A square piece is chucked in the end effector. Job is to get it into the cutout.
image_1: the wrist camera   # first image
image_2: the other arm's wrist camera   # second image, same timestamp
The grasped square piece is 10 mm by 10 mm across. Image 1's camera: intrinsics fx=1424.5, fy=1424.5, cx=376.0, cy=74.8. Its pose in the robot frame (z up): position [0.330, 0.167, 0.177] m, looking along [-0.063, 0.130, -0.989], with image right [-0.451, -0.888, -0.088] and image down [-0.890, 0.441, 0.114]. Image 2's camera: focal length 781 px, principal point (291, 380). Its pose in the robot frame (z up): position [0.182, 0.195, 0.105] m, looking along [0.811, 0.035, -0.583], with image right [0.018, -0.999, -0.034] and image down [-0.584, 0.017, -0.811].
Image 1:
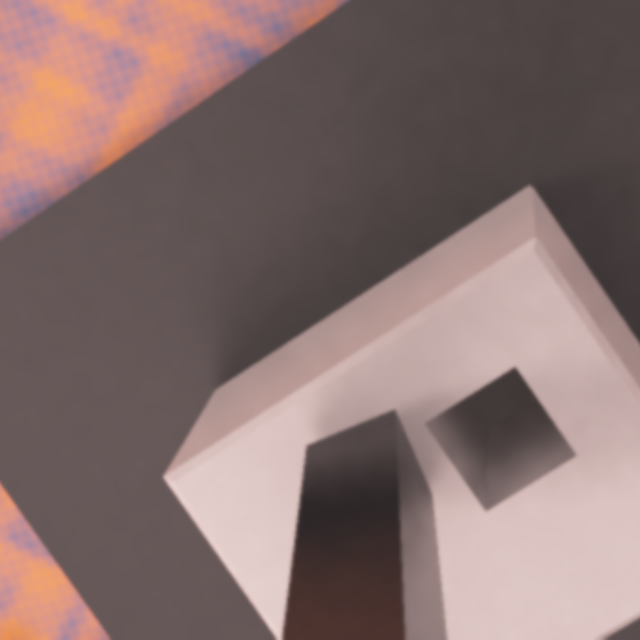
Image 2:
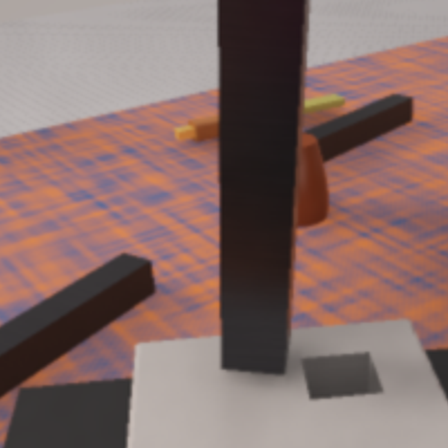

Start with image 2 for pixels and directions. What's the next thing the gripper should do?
Tilt the square piece's rear end 5° to the left and 2° away from the viewer, pivoting on its leading end. Roll it 12° anticlockwise, as seen from its rear end. Move the square piece 13 mm to the right and 4 mm toward the viewer. Then guide it straight in.
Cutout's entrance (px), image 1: (500, 439)
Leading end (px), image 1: (369, 469)
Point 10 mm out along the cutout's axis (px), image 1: (500, 477)
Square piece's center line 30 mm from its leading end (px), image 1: (368, 610)
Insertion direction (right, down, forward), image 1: [0.09, -0.11, 0.99]
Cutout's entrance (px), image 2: (340, 375)
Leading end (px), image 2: (256, 353)
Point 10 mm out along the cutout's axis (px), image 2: (341, 320)
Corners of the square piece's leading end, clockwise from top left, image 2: (230, 333), (290, 338), (284, 375), (220, 369)
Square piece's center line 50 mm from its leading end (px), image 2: (265, 15)
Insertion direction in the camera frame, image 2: [0.03, 0.81, 0.58]
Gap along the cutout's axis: 2 mm
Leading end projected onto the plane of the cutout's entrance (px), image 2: (257, 364)
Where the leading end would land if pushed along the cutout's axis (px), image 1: (371, 462)
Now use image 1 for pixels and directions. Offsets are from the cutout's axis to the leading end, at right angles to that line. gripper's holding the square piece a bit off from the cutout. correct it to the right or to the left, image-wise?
to the right
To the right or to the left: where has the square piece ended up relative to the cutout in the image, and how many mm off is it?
To the left, 13 mm
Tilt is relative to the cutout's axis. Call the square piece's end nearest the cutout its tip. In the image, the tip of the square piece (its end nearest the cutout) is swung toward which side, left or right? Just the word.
left
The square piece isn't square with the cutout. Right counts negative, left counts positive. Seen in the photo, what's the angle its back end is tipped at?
-5°
